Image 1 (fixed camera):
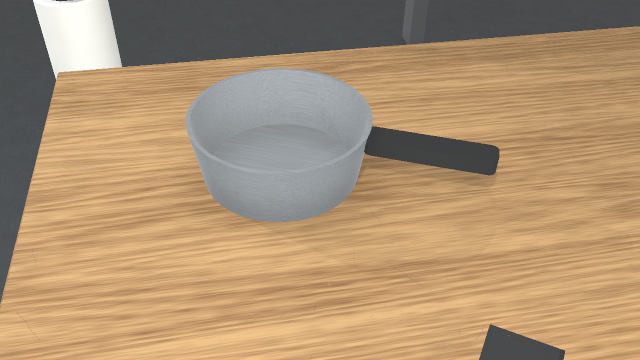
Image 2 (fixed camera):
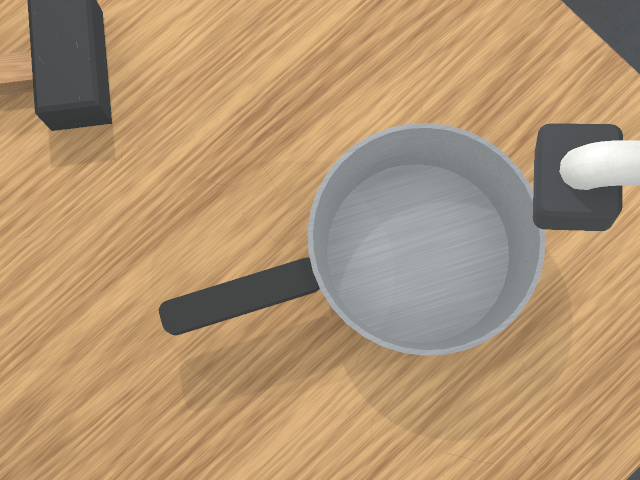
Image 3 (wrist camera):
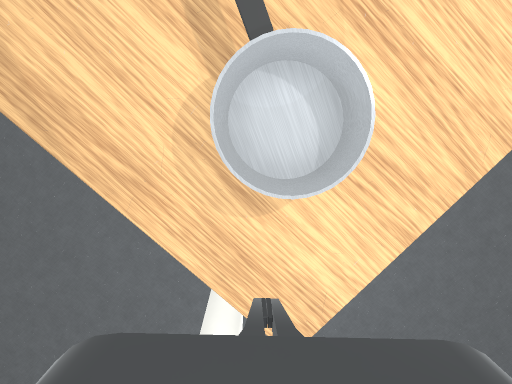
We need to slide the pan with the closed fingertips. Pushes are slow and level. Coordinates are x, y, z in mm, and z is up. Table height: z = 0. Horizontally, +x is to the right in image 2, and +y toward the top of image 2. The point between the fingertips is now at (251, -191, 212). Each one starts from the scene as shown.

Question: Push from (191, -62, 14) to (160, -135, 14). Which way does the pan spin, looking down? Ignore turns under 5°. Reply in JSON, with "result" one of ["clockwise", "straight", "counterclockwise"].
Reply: {"result": "straight"}

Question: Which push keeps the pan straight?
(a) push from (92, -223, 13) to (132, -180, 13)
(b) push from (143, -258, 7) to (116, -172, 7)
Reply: (a)

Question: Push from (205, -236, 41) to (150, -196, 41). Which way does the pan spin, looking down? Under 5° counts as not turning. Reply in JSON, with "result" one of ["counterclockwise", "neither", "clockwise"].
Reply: {"result": "clockwise"}

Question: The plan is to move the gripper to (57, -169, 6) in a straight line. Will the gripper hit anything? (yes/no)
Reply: yes

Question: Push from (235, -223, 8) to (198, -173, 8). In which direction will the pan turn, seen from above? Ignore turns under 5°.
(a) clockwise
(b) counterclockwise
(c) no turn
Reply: b

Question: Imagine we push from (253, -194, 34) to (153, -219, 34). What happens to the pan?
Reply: It slides, and turns clockwise by about 35° (seen from above).

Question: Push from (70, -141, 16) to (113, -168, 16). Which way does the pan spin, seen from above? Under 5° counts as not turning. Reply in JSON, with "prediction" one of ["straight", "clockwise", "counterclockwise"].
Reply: {"prediction": "counterclockwise"}

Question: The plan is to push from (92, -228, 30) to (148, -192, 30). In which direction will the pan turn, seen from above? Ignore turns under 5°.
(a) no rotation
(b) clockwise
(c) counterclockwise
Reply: c

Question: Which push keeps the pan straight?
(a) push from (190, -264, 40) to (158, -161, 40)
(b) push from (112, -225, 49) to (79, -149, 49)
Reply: (a)
